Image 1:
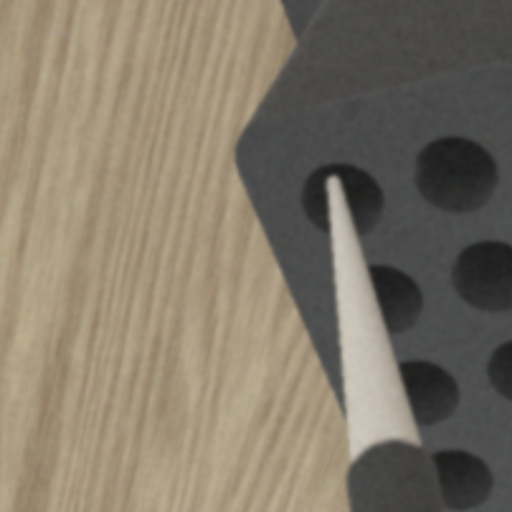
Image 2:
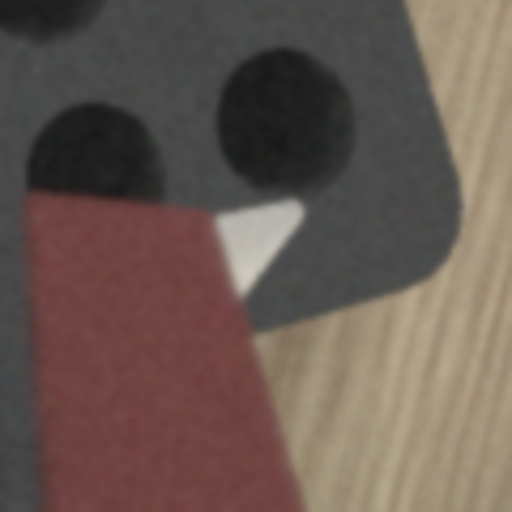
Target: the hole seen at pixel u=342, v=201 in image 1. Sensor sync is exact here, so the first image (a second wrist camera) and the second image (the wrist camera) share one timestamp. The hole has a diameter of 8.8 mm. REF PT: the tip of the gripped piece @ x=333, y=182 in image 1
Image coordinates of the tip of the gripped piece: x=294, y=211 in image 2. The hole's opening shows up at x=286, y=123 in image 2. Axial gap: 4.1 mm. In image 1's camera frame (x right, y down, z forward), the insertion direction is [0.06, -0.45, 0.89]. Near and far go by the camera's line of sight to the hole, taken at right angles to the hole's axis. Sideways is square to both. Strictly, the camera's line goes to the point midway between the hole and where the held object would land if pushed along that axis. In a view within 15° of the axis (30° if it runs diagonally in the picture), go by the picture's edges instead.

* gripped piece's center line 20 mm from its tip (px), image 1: x=355, y=294
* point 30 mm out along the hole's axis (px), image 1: x=265, y=373
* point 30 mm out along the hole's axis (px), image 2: x=386, y=188
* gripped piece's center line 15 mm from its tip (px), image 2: x=254, y=236
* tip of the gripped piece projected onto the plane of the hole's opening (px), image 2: x=282, y=201
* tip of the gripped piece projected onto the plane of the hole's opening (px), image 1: x=342, y=163

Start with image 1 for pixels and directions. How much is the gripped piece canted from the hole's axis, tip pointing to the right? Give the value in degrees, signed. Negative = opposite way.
-17

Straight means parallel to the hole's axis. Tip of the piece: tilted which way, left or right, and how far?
17° to the left

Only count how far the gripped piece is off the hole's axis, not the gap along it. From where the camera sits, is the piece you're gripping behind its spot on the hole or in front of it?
In front

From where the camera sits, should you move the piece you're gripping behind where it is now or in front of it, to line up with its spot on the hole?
Behind
